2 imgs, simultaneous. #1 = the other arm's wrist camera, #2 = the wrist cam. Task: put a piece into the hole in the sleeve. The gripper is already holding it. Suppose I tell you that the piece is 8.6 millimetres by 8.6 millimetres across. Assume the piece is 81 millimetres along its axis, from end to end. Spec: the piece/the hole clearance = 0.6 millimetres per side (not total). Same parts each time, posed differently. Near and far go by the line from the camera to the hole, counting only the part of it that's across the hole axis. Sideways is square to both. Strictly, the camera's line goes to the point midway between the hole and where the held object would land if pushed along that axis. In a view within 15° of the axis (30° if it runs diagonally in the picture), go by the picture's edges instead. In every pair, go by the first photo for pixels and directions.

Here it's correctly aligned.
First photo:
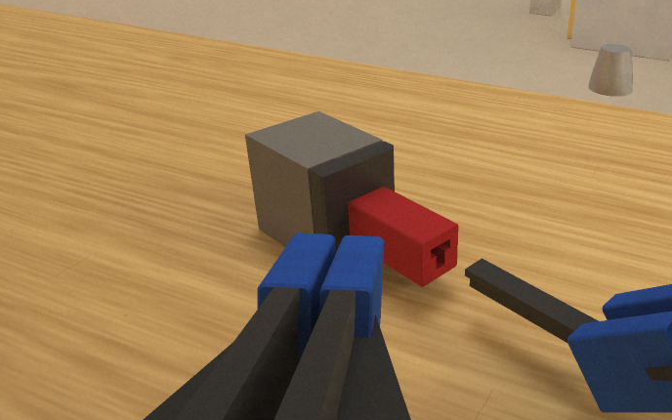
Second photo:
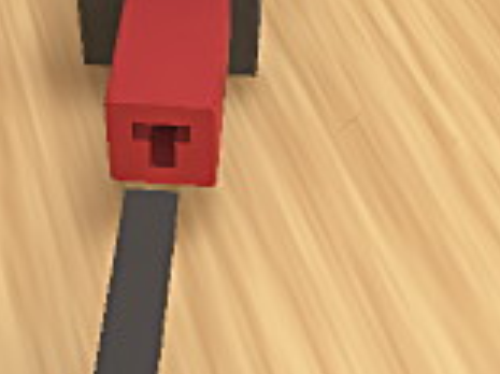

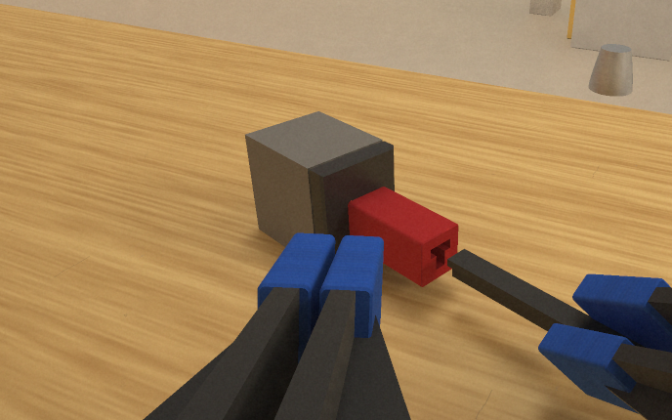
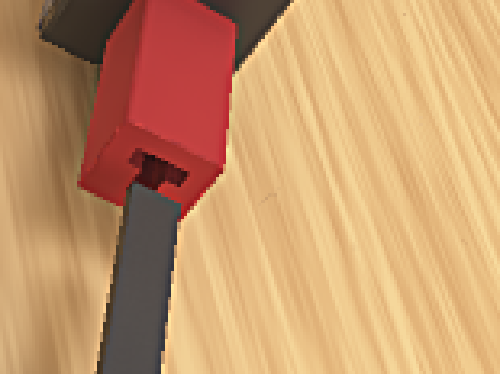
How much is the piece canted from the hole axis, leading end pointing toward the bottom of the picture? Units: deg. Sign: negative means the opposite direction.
0
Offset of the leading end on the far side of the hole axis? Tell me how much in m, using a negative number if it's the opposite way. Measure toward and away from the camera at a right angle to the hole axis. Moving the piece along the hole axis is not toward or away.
-0.0002
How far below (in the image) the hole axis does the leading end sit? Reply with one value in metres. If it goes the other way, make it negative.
0.0000

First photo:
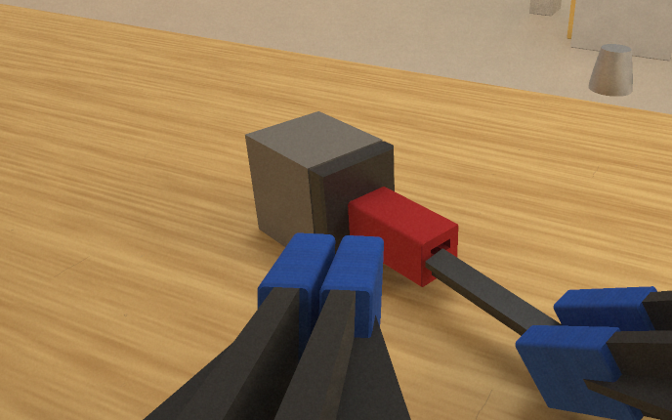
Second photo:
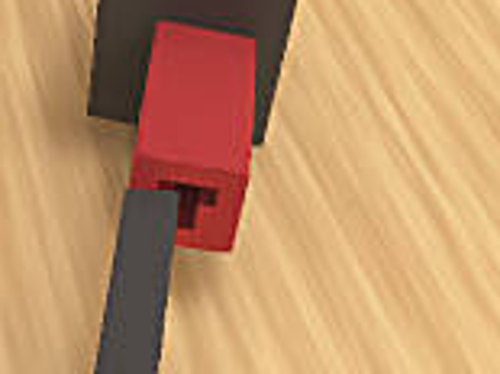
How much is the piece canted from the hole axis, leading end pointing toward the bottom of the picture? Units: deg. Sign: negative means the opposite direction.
-3
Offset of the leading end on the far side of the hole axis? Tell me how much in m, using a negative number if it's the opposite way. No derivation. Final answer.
-0.0035
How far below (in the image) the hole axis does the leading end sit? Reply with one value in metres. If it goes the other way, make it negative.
0.0035

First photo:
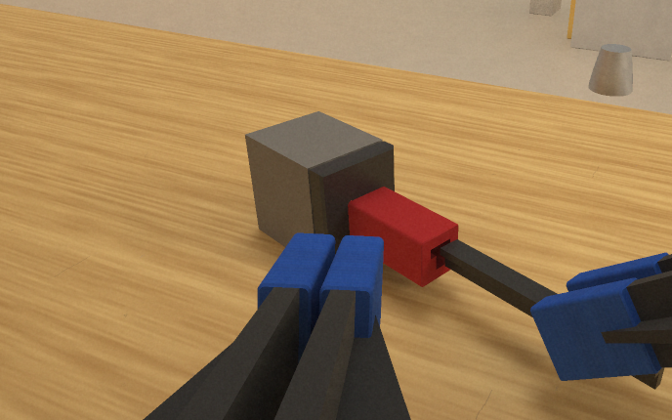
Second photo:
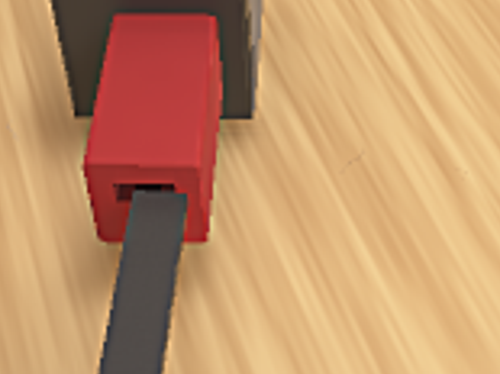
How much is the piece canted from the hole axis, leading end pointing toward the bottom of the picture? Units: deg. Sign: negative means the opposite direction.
-1
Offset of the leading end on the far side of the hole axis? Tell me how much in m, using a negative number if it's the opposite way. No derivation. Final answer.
0.0018
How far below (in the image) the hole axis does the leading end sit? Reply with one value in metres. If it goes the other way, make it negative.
-0.0018

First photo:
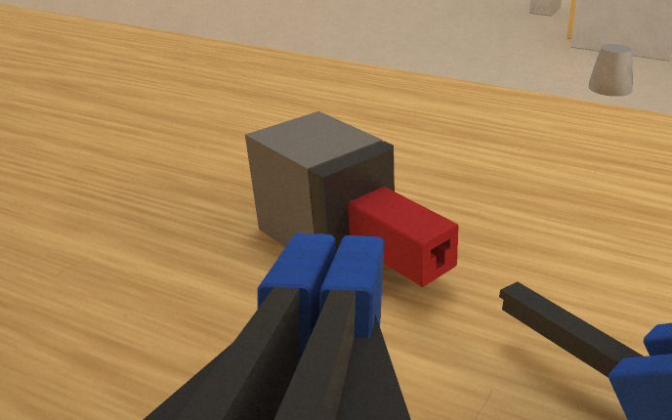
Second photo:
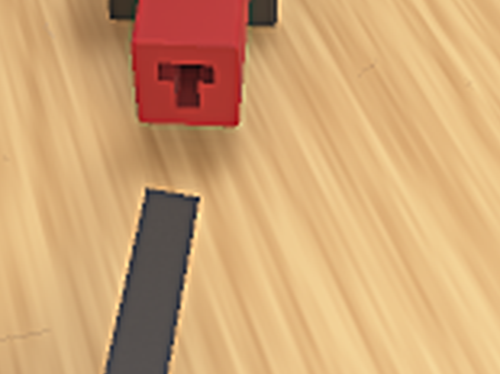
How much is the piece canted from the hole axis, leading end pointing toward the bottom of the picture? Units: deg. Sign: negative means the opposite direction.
-2
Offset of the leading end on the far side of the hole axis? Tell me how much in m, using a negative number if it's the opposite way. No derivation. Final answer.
0.0008
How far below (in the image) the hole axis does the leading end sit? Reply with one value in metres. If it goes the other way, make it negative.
0.0011

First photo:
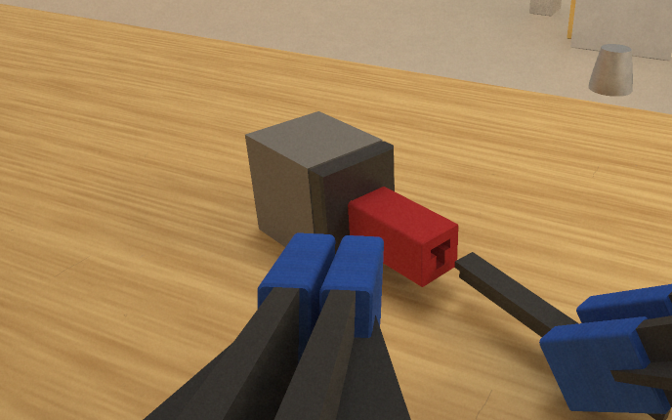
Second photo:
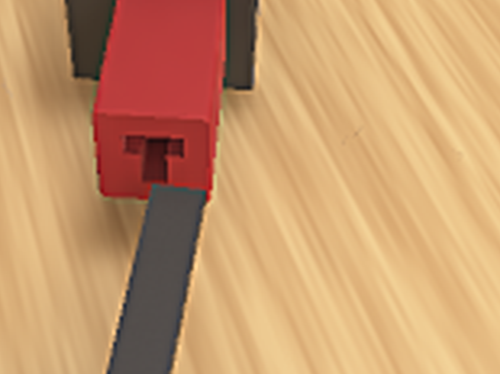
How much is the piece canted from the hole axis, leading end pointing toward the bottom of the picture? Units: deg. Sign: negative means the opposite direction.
-5
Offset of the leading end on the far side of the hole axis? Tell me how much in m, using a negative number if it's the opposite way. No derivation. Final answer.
0.0060
